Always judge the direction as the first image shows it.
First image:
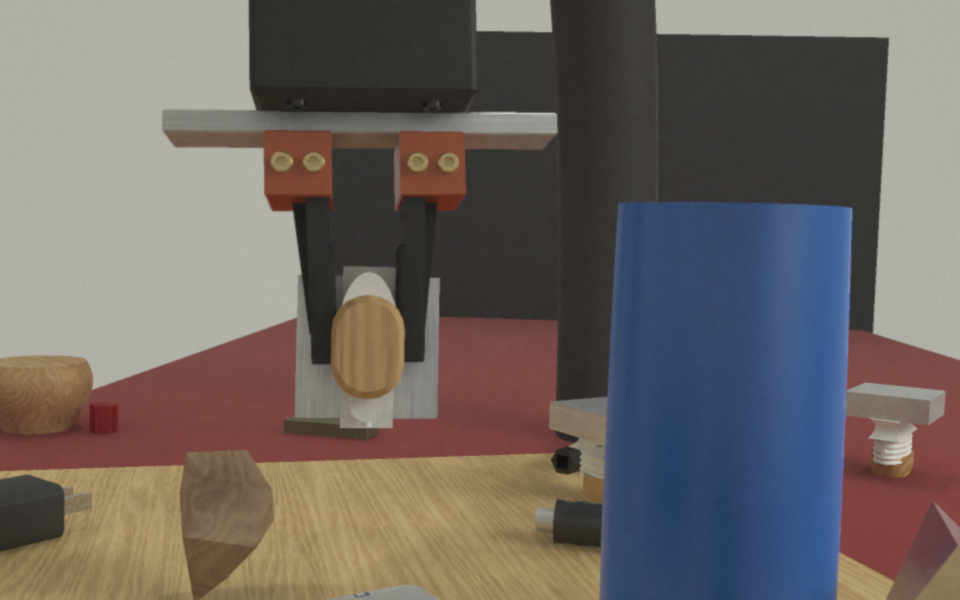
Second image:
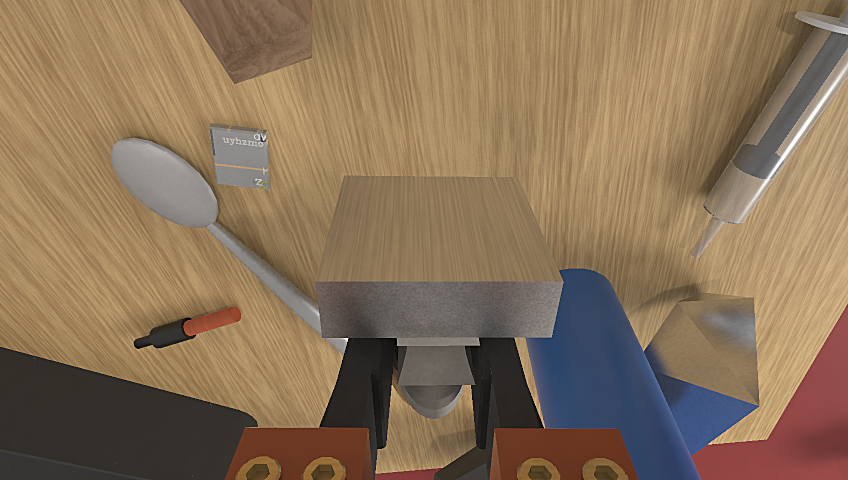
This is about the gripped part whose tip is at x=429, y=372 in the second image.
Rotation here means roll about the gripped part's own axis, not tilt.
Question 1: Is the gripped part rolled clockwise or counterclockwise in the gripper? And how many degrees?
Clockwise, 2.1 deg
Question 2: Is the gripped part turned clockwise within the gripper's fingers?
Yes
